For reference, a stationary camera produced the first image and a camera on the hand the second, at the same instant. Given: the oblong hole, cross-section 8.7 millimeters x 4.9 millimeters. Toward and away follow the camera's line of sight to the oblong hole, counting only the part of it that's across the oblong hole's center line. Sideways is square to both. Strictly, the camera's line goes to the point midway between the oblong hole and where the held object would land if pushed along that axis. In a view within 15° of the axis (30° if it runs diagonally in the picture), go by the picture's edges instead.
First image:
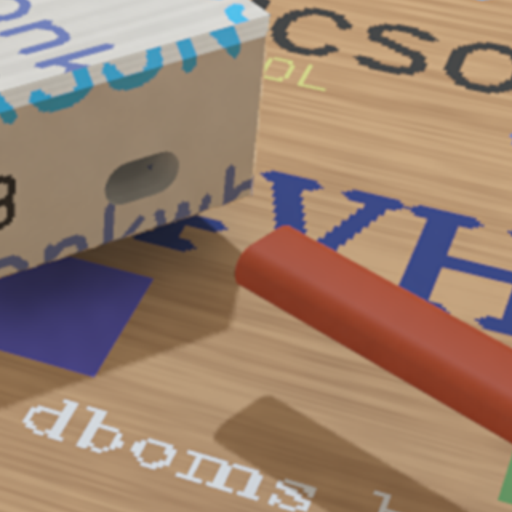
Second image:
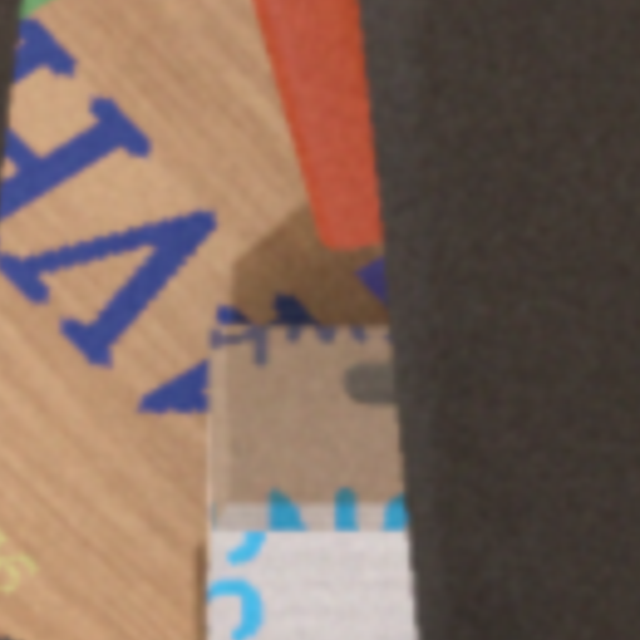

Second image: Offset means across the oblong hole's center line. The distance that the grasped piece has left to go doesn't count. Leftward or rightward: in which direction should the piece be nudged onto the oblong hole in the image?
Rightward
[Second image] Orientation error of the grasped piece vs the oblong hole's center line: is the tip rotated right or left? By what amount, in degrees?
right, 15 deg
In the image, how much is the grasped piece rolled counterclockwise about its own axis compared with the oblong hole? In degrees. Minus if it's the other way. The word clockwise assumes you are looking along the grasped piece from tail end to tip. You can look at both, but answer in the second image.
0
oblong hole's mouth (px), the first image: [142, 178]
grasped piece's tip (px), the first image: [261, 253]
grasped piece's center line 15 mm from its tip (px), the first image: [397, 330]
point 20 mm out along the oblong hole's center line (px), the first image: [266, 286]
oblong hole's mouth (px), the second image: [394, 383]
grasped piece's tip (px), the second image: [371, 227]
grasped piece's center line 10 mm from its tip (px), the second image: [342, 123]
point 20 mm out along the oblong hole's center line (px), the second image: [405, 182]
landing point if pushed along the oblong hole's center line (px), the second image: [363, 384]
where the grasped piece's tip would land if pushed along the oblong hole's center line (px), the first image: [163, 170]
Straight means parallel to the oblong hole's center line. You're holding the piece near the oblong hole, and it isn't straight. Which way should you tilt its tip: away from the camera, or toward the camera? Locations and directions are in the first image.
away
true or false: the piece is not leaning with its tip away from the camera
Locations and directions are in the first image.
true
